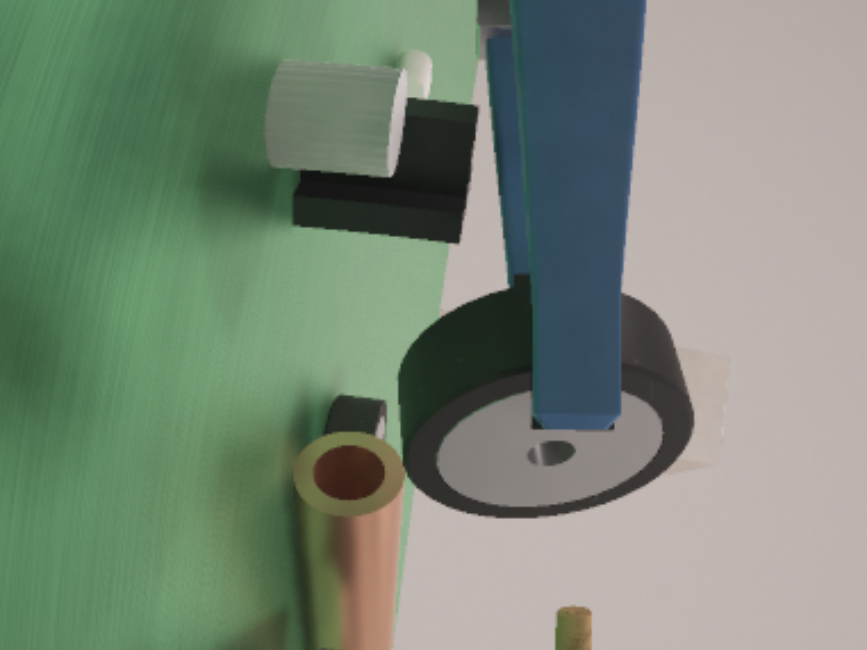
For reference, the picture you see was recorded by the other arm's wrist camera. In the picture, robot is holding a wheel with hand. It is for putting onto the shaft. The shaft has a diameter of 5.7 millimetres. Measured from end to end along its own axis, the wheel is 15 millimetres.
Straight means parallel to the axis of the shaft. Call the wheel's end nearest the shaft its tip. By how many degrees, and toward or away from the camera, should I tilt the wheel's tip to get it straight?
31.9 degrees, away from the camera.
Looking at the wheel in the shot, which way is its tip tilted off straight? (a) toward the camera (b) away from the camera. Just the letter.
a
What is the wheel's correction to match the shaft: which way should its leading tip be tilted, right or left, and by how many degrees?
Left, 9.3 degrees
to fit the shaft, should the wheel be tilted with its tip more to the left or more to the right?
left
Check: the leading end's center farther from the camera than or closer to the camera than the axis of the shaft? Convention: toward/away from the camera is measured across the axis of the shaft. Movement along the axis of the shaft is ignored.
farther
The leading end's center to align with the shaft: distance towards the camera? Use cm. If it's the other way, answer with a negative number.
0.5
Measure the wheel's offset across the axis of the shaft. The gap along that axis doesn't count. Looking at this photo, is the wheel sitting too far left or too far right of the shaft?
It's sitting too far left.
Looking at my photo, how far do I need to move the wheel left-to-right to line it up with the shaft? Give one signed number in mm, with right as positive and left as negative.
+4 mm
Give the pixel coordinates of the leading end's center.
(551, 453)
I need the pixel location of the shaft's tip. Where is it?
(574, 609)
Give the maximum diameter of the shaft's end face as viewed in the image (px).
28 px
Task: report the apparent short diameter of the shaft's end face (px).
6 px
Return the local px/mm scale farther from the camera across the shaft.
1.4
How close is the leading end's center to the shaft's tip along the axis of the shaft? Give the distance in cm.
2.4 cm
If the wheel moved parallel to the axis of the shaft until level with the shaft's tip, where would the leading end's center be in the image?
(549, 602)
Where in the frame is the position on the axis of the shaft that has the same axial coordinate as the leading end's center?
(576, 454)
